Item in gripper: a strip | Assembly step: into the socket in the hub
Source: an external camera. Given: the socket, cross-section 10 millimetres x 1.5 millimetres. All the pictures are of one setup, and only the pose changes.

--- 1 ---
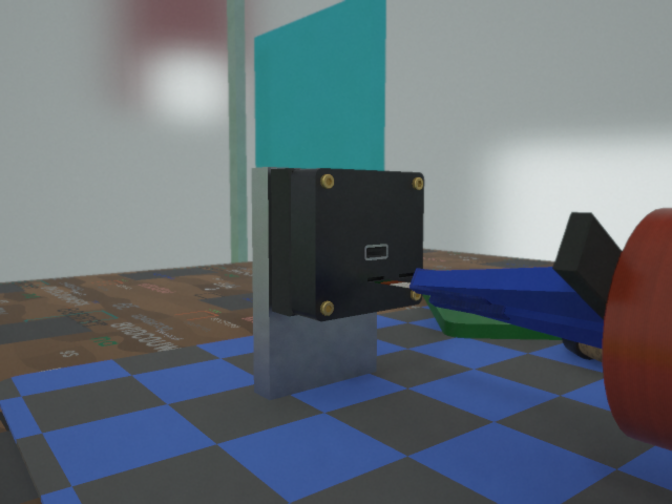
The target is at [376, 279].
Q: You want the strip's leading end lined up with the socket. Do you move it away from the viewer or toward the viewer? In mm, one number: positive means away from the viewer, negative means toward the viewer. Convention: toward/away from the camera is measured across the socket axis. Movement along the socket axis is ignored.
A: -0.1
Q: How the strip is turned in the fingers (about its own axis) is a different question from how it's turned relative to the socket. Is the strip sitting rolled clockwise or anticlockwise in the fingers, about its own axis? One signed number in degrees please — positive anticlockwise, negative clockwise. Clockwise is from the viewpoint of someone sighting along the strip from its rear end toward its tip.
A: 30
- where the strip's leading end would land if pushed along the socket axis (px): [376, 280]
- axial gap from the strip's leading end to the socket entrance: 3.2 mm

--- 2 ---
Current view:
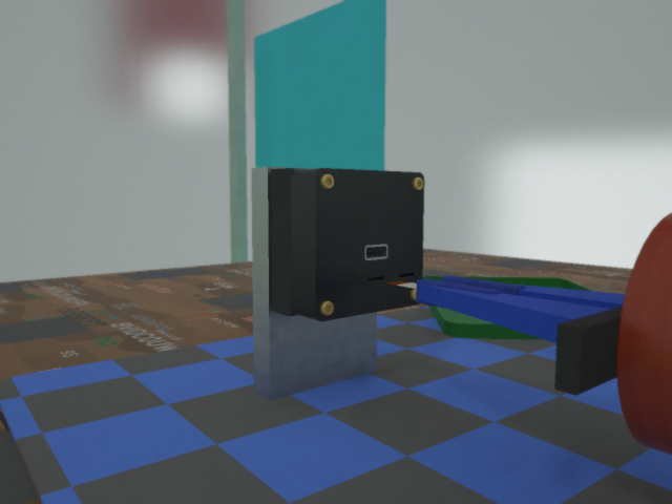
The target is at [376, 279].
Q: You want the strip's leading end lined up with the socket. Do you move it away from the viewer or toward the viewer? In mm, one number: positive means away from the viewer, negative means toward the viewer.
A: 0.0
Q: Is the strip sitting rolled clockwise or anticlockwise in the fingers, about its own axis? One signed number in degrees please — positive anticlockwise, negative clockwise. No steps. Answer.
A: 0
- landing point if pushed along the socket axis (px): [376, 279]
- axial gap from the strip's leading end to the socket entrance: 7.5 mm

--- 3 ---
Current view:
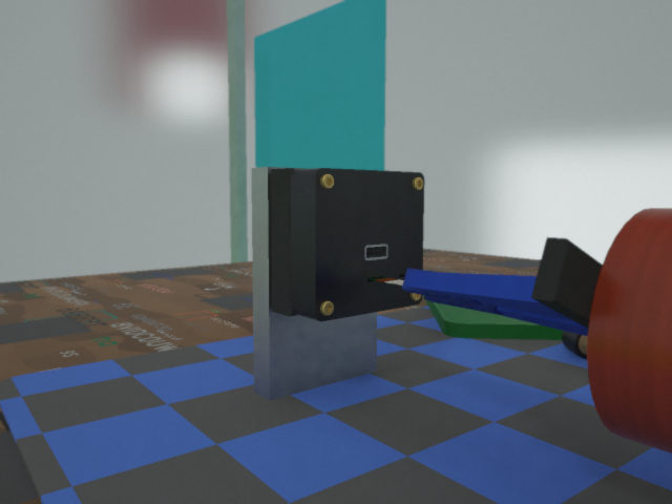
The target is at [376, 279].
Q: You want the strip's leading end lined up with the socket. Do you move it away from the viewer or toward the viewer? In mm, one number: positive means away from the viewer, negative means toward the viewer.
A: 0.2
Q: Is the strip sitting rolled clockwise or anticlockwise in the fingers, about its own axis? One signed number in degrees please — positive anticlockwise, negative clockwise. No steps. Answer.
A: 22
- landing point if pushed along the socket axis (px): [376, 278]
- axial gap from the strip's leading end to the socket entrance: 0.2 mm

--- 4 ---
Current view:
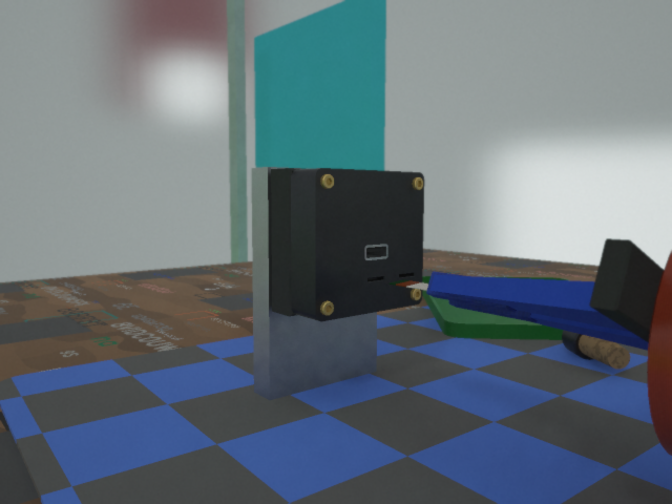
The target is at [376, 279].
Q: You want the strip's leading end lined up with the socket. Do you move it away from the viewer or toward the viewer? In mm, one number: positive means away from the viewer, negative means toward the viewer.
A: 3.4
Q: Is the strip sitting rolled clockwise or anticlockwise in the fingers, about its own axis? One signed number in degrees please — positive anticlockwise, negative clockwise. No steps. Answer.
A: 26
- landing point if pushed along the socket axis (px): [371, 277]
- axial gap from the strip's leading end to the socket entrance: 15.7 mm

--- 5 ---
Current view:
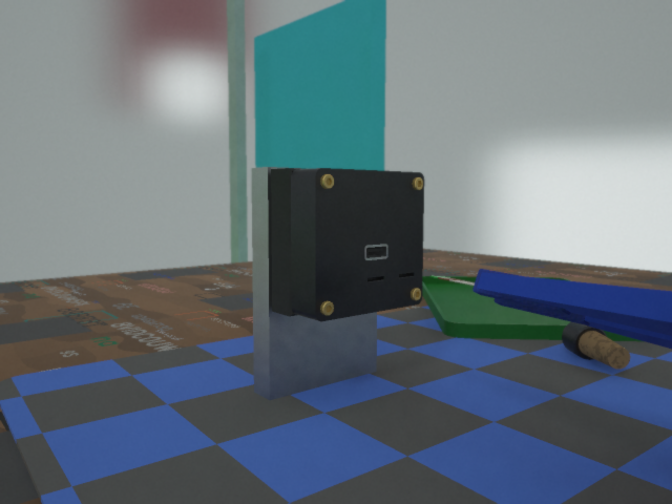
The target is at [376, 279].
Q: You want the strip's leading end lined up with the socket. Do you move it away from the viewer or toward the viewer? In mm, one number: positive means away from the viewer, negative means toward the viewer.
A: -5.3
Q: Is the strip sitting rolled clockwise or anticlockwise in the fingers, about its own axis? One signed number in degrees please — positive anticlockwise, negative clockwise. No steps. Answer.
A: 14
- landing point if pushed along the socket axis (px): [386, 269]
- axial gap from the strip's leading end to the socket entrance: 29.9 mm

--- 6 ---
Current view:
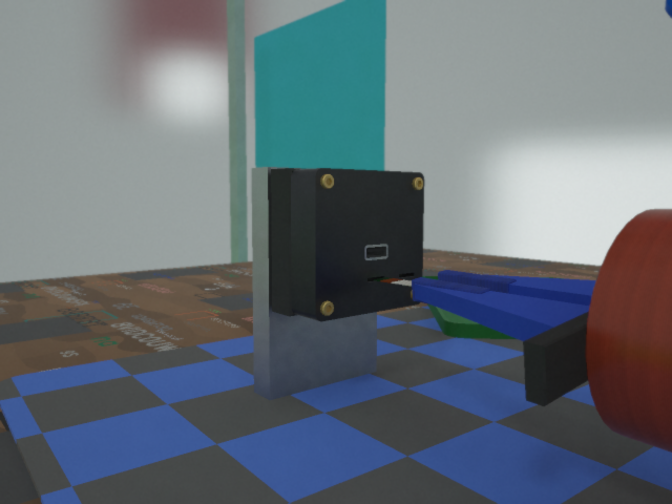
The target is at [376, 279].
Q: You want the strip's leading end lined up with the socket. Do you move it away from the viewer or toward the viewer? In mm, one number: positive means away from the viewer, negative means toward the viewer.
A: -1.8
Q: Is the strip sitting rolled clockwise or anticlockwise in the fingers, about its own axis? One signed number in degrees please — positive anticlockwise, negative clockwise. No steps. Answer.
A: -7
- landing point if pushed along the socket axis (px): [379, 278]
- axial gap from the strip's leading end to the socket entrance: 0.6 mm

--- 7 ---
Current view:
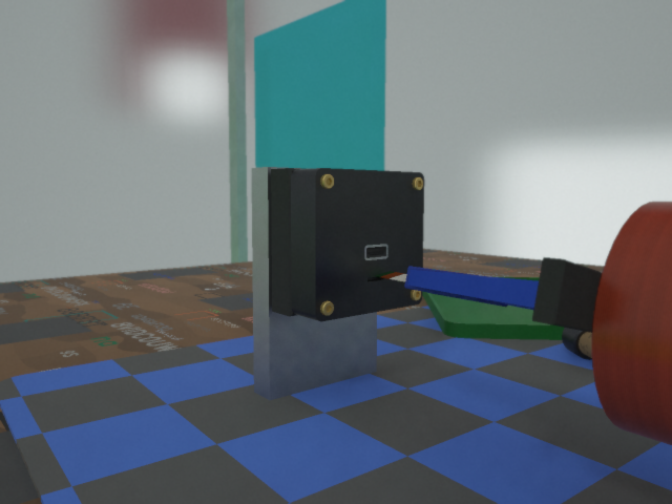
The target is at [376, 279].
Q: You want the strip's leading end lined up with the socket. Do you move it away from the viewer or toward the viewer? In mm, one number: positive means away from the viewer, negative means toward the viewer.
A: -2.3
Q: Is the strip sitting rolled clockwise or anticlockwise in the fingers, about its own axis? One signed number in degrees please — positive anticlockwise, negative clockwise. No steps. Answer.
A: 23
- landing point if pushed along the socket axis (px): [381, 273]
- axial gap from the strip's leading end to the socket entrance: 1.0 mm

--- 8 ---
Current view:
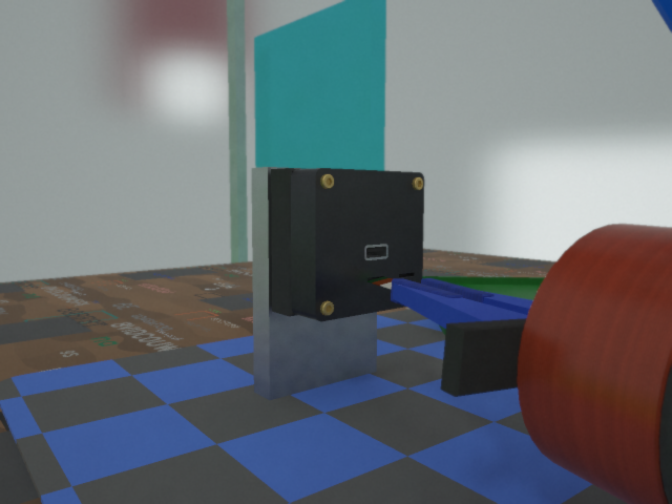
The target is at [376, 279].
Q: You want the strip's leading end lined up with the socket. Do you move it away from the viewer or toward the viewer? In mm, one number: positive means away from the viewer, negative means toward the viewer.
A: 2.3
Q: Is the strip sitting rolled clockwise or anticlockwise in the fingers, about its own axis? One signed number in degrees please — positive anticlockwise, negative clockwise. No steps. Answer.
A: 13
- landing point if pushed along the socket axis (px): [372, 278]
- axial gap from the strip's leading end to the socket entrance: 2.2 mm
